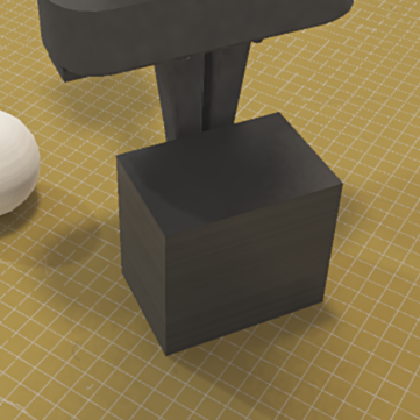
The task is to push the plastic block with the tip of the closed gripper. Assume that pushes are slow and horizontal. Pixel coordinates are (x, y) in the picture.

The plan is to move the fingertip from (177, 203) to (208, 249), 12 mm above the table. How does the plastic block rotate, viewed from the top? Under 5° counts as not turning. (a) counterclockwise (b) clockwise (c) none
c
